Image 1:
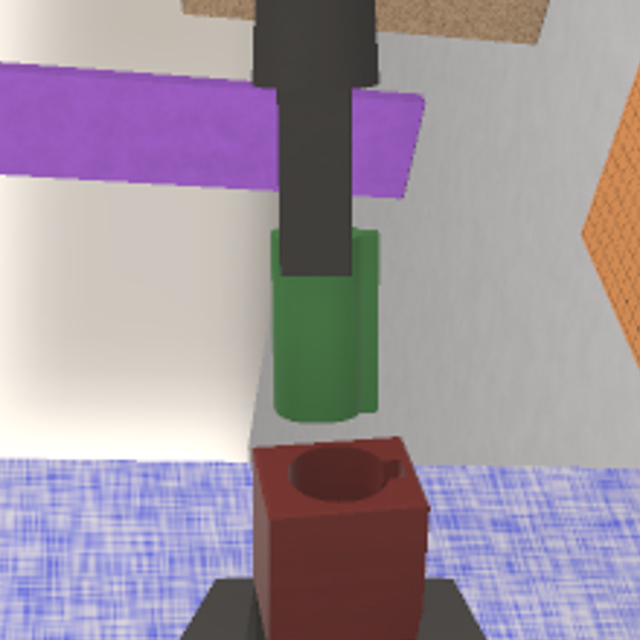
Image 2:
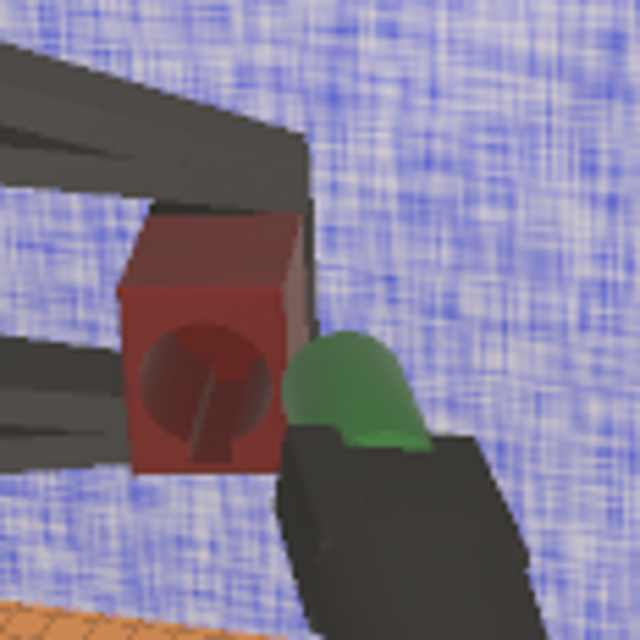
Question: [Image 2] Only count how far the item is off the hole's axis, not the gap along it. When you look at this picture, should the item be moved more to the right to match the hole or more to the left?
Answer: left
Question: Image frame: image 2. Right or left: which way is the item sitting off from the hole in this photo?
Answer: right
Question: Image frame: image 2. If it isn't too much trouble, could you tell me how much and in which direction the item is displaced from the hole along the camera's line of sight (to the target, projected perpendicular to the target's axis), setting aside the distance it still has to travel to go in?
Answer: 3.0 mm toward the camera
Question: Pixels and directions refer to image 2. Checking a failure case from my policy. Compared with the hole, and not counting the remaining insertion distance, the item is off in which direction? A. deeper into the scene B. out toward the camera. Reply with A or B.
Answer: B
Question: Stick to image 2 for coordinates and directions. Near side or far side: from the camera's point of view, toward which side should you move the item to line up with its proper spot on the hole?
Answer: Far side
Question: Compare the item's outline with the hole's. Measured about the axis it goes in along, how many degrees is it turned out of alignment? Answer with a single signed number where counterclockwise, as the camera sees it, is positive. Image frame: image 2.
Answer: -10 degrees
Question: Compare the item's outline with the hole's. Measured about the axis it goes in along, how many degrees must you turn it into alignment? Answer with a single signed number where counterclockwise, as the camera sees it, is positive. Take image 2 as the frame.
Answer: +10 degrees
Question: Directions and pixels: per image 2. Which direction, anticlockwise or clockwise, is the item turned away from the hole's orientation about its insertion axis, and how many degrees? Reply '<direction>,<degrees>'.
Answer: clockwise,10
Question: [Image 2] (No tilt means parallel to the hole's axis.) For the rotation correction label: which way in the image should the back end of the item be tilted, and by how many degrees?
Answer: Left, 12°
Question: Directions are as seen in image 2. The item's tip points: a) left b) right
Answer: a
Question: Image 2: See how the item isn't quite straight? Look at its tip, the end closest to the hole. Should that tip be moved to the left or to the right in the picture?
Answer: Right
